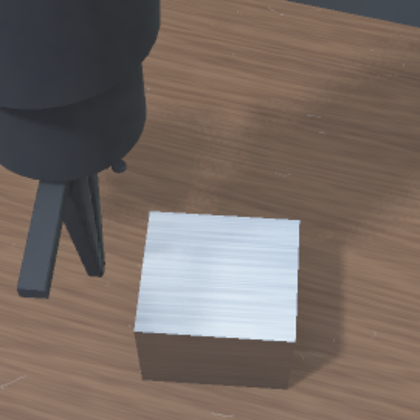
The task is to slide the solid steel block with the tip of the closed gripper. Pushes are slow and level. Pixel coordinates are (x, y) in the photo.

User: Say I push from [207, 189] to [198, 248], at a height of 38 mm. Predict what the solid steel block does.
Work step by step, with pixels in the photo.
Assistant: In the photo, it goes mostly down.
The center of mass is at [219, 301]. Projected to the push's height, it's at [219, 286].
The push's line passes left of the center of mass.
Pushing down, left of the center of mass, turns it counterclockwise.
Answer: It slides, and turns counterclockwise by about 10° (seen from above).
